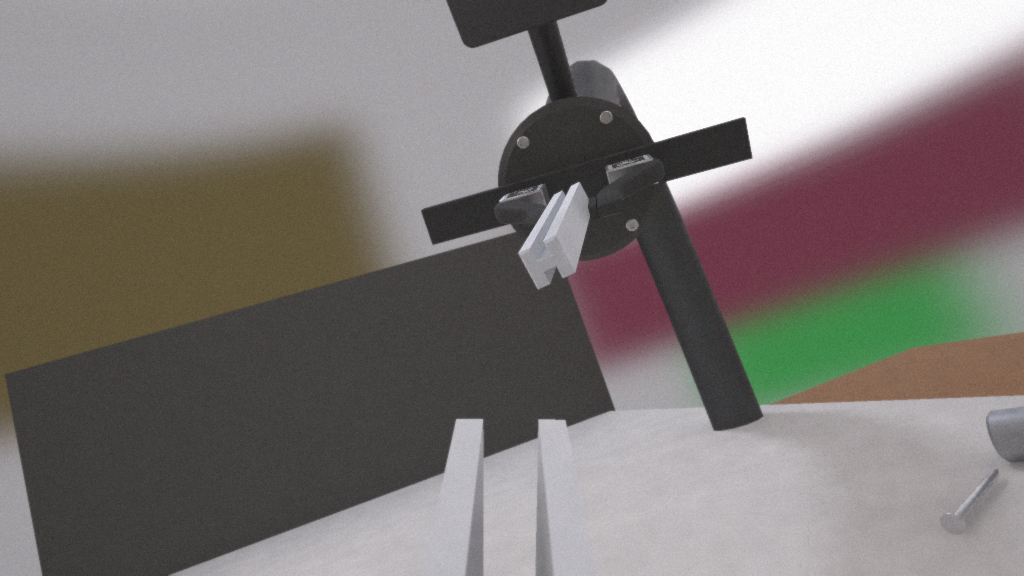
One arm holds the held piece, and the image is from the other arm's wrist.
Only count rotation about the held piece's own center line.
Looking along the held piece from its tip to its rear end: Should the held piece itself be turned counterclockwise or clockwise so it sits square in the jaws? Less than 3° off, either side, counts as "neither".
Clockwise

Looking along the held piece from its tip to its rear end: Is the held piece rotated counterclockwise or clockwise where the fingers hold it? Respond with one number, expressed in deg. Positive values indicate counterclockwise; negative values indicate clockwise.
12
